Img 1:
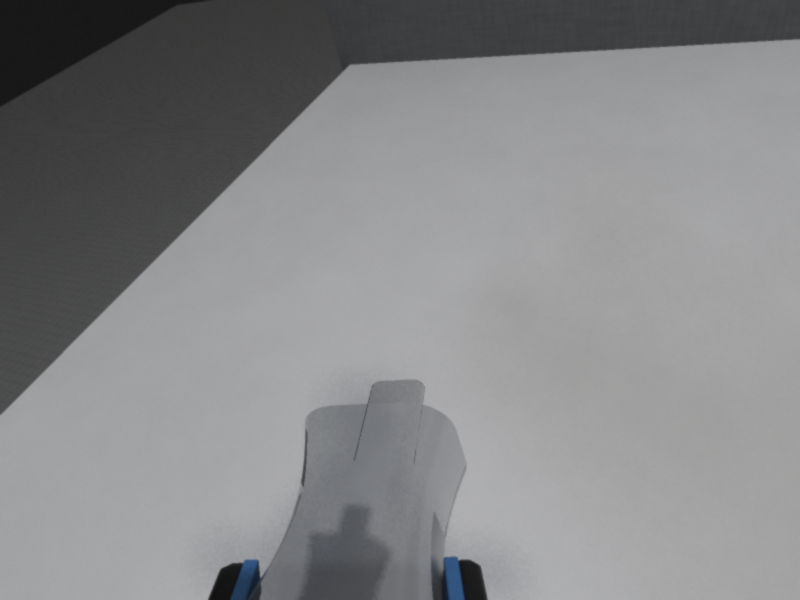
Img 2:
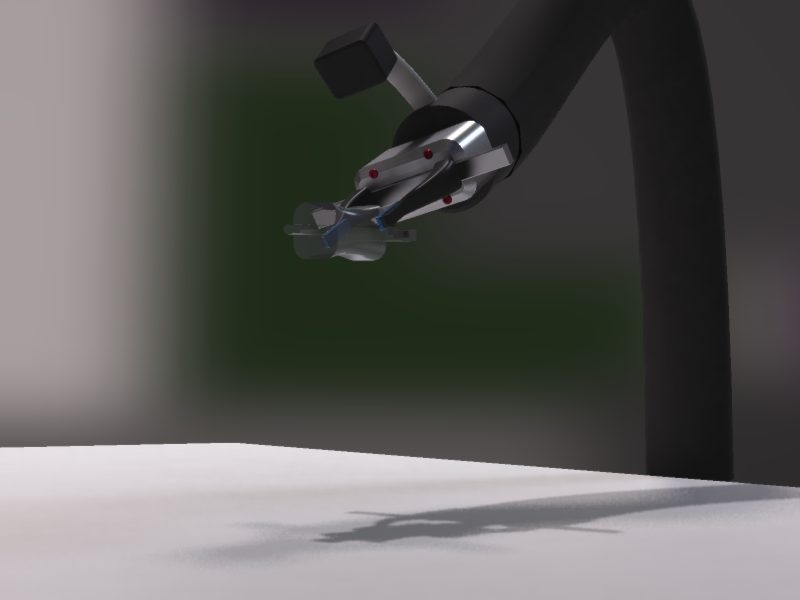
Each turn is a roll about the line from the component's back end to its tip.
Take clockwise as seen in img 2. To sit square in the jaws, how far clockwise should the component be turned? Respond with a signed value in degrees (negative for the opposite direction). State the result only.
-14.9
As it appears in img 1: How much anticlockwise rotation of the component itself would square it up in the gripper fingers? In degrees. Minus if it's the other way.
-14.9
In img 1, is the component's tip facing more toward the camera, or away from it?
away
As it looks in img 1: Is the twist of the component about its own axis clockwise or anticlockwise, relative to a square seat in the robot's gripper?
anticlockwise
